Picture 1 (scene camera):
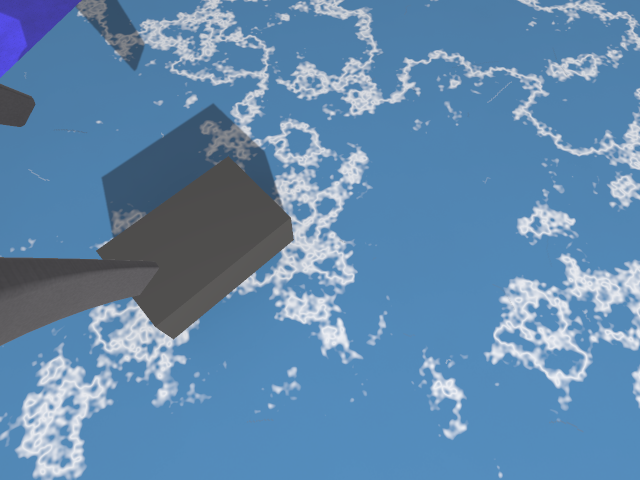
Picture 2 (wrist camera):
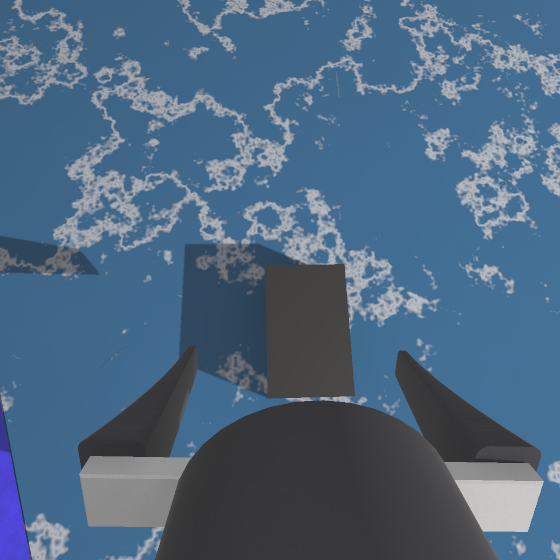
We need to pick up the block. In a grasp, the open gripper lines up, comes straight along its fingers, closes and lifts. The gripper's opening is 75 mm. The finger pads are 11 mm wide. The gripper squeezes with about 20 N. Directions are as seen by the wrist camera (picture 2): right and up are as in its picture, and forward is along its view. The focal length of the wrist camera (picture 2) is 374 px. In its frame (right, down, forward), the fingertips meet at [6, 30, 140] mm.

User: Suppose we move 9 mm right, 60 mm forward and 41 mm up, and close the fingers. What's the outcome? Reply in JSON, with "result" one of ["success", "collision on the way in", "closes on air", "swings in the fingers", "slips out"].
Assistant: {"result": "slips out"}

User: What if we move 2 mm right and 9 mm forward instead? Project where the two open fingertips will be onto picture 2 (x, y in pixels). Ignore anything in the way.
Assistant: [206, 353] and [394, 357]
